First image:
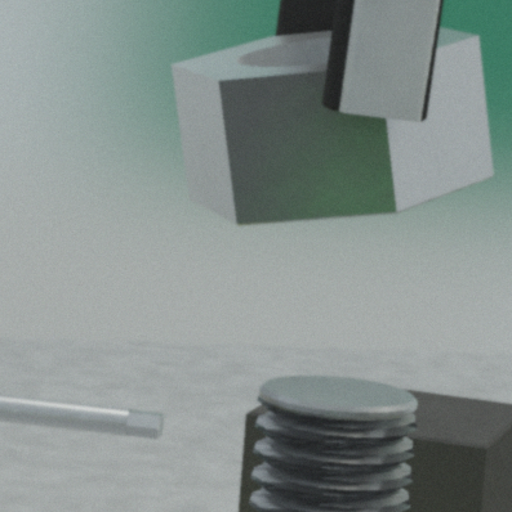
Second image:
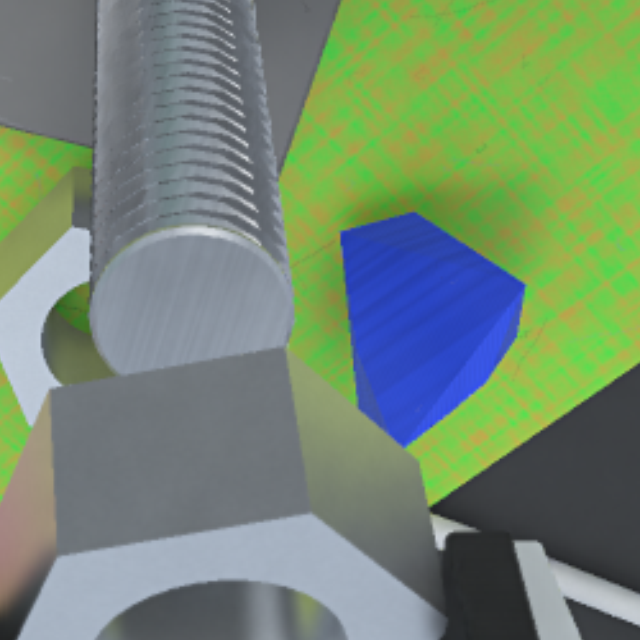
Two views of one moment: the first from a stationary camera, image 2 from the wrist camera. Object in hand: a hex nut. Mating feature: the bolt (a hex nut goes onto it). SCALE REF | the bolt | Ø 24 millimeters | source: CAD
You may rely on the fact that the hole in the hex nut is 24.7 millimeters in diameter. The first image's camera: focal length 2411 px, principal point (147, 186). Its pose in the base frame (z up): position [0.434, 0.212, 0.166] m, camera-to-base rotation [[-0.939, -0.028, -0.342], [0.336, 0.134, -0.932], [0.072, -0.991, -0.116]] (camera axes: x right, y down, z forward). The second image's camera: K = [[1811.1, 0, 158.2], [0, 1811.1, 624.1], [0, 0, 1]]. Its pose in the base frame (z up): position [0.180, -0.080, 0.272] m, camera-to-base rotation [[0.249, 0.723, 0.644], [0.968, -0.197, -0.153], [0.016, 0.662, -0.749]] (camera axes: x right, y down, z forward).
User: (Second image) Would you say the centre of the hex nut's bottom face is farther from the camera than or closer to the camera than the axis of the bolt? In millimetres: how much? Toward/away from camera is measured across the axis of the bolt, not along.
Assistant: Farther, 2.3 mm
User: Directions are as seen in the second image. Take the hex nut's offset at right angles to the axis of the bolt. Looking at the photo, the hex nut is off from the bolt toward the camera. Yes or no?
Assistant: No
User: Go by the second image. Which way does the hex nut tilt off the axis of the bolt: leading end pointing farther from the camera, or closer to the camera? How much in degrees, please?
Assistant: Closer, 12.1°
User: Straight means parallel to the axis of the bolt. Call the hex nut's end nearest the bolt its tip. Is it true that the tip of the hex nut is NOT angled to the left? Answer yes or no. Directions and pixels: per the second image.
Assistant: no
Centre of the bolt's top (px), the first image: (338, 390)
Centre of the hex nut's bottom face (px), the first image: (339, 189)
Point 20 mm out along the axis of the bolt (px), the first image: (349, 254)
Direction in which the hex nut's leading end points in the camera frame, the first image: [0.13, 0.97, 0.19]
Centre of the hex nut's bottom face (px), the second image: (199, 496)
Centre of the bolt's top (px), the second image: (192, 320)
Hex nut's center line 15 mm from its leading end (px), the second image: (212, 615)
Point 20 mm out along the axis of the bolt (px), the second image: (198, 424)
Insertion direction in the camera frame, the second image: [-0.02, -0.66, 0.75]
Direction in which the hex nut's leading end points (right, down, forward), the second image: [-0.07, -0.80, 0.59]
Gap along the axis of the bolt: 29.3 mm
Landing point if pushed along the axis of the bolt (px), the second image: (190, 338)
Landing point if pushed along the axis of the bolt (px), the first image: (322, 389)
